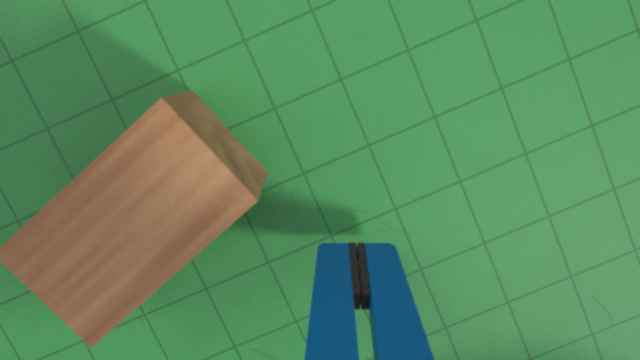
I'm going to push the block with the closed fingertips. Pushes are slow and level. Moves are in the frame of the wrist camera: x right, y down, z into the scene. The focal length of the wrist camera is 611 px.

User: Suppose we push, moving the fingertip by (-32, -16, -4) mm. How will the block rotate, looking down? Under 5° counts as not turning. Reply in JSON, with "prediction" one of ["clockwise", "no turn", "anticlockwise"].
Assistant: {"prediction": "anticlockwise"}

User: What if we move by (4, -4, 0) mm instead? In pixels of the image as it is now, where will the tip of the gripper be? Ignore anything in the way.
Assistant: (377, 232)

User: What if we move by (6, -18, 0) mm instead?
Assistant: (384, 163)
